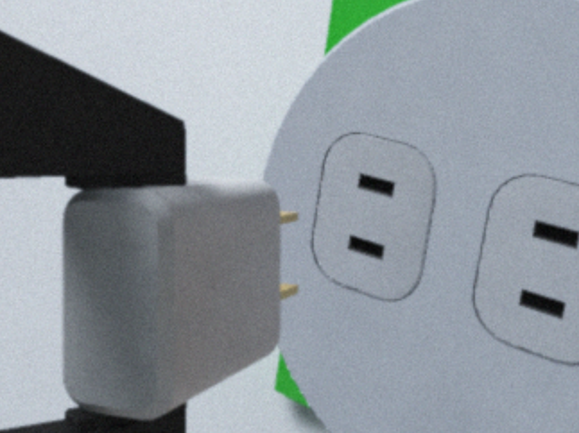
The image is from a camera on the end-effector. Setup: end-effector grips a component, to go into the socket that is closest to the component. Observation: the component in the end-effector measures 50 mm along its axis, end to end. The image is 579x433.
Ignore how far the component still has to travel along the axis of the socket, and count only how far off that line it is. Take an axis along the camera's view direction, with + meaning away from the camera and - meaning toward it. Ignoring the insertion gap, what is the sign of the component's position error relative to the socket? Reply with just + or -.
+
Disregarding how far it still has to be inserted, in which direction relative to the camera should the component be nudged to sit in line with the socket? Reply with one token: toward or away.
toward
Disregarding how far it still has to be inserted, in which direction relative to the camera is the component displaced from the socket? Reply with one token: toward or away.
away
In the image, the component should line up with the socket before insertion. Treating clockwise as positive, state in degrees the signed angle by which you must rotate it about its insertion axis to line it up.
+12°
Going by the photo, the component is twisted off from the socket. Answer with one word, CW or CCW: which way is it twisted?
CCW
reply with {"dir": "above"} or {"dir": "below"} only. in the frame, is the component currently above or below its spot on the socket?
{"dir": "below"}
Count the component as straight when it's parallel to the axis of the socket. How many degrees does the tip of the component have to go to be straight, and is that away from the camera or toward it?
10°, toward the camera
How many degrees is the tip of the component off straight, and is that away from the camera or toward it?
10°, away from the camera
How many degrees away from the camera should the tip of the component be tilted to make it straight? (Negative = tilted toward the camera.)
-10°
